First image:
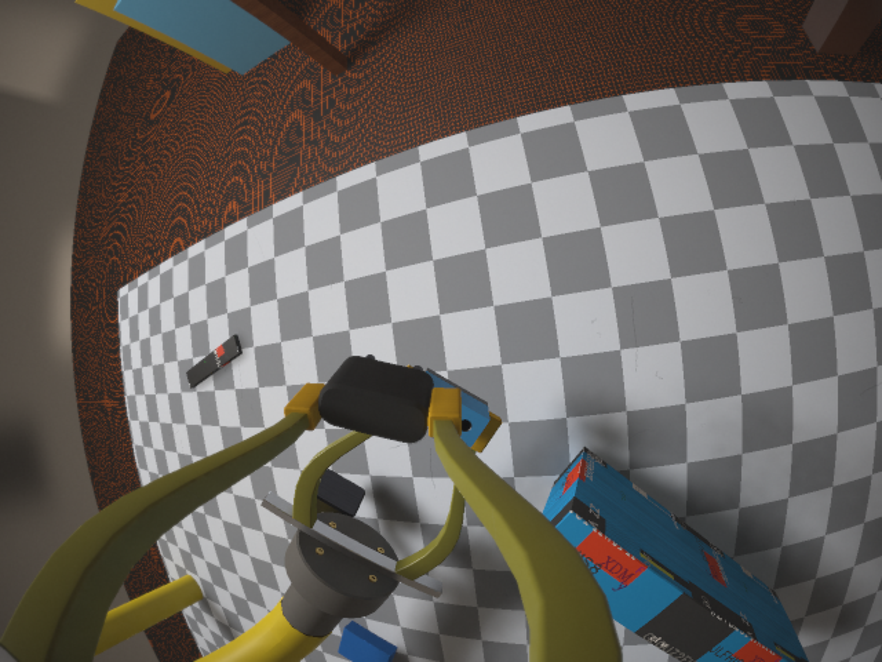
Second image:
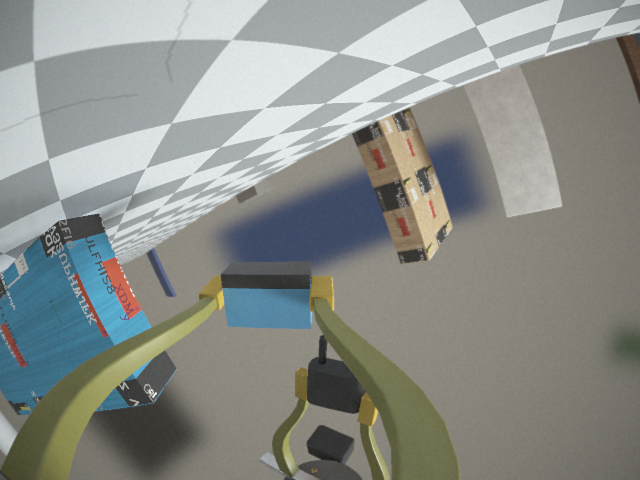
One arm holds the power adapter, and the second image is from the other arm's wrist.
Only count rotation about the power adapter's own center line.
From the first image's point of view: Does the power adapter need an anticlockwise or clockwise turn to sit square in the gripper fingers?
anticlockwise

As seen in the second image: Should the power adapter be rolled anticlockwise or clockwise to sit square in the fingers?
clockwise
